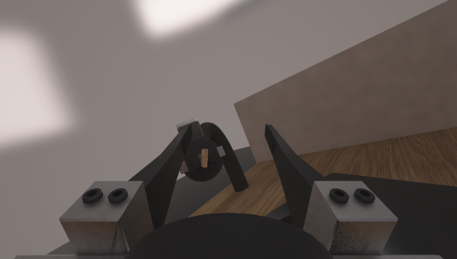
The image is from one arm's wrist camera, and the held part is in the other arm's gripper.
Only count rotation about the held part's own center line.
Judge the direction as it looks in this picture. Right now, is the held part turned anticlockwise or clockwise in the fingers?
clockwise
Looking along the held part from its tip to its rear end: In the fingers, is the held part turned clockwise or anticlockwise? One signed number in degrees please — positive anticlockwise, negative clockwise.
-25
